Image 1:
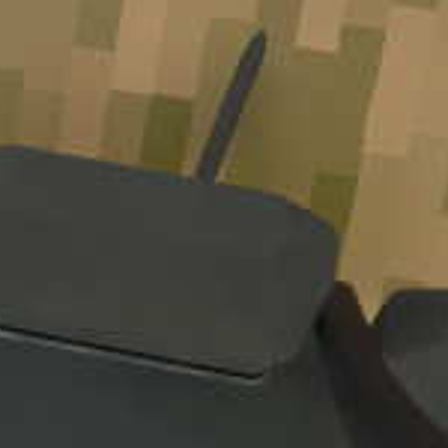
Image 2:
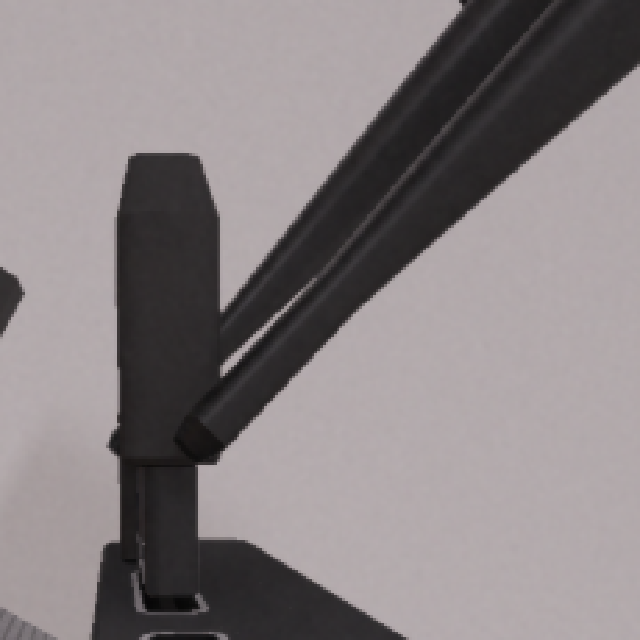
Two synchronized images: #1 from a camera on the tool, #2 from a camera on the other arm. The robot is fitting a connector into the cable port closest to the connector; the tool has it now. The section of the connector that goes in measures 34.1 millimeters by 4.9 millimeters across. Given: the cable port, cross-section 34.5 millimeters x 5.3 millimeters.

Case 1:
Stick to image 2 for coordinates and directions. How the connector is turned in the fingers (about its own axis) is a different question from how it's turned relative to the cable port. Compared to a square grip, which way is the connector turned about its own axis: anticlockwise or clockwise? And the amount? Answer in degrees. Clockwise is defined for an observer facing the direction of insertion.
8° clockwise
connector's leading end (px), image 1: (129, 331)
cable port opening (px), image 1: (129, 335)
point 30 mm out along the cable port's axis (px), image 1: (134, 240)
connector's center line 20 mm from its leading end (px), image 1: (133, 272)
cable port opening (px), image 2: (164, 589)
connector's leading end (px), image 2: (164, 576)
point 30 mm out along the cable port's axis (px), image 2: (160, 295)
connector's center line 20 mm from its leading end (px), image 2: (161, 383)
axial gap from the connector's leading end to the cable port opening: 1.4 mm
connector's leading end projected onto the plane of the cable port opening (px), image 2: (164, 589)
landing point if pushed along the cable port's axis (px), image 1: (129, 335)
